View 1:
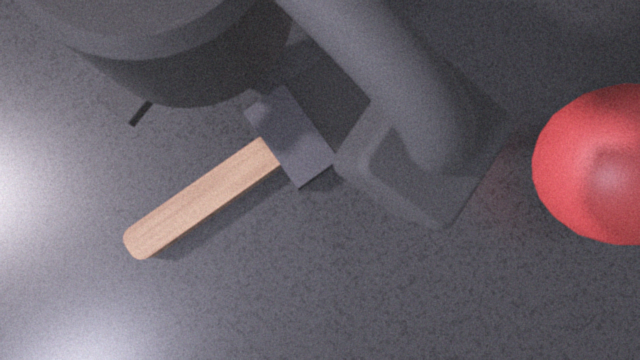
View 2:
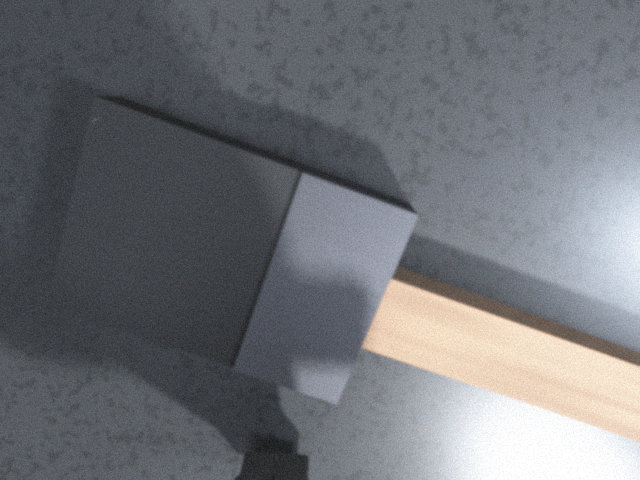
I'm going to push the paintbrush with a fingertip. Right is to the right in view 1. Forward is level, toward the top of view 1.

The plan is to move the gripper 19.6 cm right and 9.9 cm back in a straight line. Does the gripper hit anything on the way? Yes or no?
Yes
